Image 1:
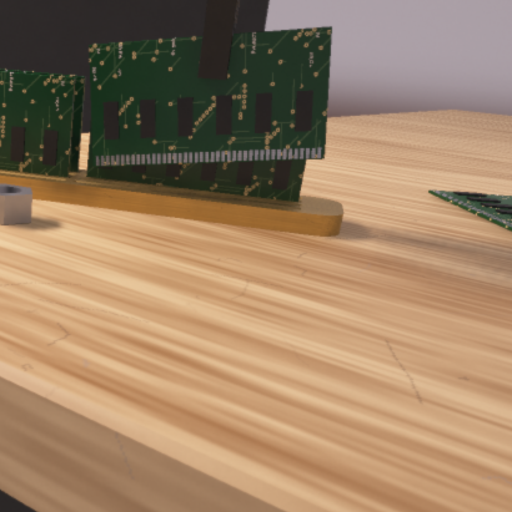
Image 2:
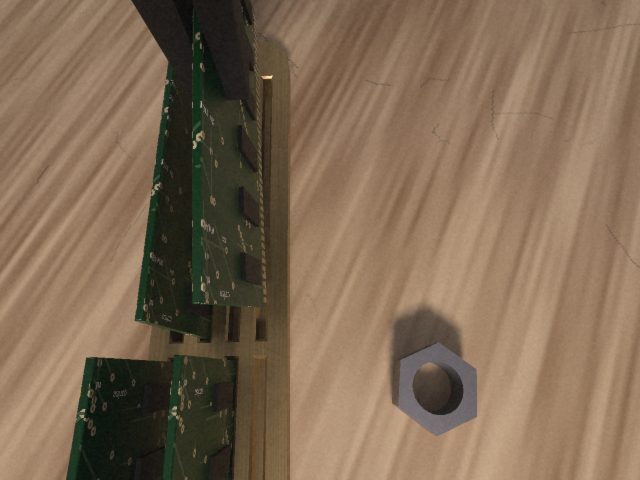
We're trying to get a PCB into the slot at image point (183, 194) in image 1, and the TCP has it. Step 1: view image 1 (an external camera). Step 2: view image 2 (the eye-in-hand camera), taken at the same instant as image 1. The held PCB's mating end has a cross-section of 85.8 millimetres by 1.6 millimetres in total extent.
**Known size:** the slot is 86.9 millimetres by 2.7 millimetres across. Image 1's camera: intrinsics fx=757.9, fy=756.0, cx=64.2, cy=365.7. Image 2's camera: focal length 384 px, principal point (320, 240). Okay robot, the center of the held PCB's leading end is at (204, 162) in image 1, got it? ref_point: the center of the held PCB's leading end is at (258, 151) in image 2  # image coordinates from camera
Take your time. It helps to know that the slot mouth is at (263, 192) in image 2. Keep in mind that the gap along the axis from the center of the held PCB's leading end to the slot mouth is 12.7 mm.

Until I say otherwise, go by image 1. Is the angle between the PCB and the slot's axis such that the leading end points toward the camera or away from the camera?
toward

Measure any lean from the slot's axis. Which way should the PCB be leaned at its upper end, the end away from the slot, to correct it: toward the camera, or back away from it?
Toward the camera

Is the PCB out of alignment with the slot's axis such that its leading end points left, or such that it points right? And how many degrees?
right, 7.6°

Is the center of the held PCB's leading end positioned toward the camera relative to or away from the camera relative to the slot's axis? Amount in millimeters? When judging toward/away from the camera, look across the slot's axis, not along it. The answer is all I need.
toward, 1.1 mm

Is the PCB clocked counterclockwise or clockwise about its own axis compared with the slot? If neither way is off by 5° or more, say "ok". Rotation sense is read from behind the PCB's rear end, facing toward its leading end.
ok

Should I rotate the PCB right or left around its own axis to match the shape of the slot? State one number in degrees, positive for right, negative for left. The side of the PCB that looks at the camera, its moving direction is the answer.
-1.9

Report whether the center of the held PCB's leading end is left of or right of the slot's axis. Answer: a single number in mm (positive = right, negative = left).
+6.3

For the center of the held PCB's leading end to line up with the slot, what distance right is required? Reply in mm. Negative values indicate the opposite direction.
-6.3
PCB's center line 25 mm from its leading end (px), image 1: (205, 92)
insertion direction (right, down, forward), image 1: [-0.07, 0.91, 0.40]
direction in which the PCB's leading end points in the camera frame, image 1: [0.05, 0.95, 0.31]
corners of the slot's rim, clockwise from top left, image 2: (262, 79), (270, 79), (265, 334), (255, 335)
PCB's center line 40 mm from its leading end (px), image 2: (205, 59)
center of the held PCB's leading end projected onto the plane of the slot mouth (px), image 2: (265, 173)
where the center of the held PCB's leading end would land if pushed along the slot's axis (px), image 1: (199, 196)

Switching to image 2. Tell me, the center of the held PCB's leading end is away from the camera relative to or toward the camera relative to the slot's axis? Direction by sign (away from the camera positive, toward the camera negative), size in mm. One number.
+5.9

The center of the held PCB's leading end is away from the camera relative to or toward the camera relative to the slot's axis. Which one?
away

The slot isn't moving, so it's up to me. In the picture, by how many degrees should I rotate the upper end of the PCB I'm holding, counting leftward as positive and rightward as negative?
-5.9°

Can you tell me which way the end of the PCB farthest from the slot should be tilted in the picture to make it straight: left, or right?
Right
